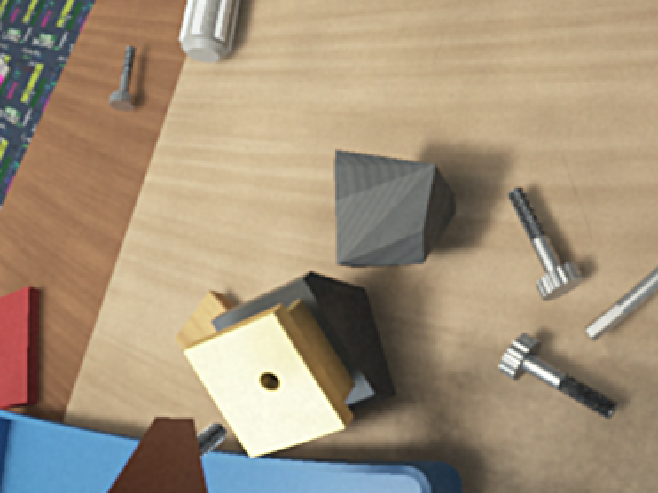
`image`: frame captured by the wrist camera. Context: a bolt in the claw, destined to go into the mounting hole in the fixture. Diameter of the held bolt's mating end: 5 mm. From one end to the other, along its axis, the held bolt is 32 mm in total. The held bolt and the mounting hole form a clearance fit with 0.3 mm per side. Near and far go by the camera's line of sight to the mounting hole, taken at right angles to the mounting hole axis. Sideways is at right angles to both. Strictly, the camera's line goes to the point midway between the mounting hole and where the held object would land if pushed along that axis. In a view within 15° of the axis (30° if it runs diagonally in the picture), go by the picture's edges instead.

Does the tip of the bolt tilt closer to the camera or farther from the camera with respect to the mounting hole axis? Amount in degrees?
farther, 7°
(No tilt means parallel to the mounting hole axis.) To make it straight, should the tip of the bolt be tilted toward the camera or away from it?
The tip should be tilted 7° toward the camera.
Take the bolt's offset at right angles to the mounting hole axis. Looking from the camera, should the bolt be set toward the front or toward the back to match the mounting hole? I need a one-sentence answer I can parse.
It should be set toward the front.
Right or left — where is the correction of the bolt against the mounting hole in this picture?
Right
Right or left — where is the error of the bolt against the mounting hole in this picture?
Left
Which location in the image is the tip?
(218, 430)
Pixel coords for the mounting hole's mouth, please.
(269, 382)
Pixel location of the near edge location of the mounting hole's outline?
(275, 375)
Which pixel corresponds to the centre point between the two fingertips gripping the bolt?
(176, 457)
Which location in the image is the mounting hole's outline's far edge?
(264, 388)
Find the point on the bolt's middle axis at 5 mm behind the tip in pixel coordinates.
(209, 438)
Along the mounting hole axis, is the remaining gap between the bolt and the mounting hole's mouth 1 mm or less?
no
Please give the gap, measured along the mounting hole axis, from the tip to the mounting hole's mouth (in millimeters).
16 mm
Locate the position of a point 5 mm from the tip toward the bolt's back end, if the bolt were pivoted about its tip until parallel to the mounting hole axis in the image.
(208, 441)
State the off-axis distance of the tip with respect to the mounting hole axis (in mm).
10 mm
